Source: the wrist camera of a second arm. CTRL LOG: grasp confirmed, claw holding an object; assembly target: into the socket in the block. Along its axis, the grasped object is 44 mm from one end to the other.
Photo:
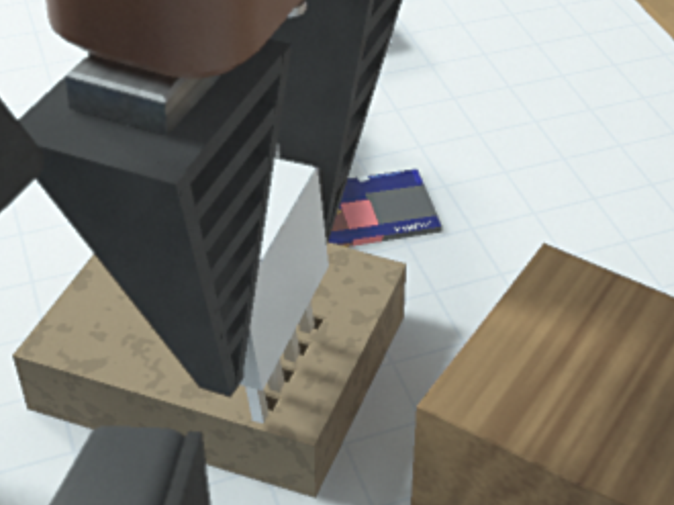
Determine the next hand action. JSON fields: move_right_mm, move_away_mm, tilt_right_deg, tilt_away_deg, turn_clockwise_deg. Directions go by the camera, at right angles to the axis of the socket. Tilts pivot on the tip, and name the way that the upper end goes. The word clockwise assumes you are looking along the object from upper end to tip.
{"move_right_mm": 1.7, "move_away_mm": 6.0, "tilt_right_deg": 4, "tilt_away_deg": 3, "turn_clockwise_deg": 0}
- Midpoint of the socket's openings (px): (292, 360)
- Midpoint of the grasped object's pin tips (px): (284, 371)
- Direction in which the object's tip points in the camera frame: [0.01, 0.70, 0.72]
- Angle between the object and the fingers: 8 degrees
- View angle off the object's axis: 38 degrees
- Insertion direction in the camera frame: [-0.06, 0.74, 0.67]
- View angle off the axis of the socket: 42 degrees
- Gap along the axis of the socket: 3 mm
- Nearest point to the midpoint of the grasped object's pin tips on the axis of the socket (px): (291, 349)
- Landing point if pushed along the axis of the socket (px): (285, 382)
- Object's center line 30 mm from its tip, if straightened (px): (279, 266)
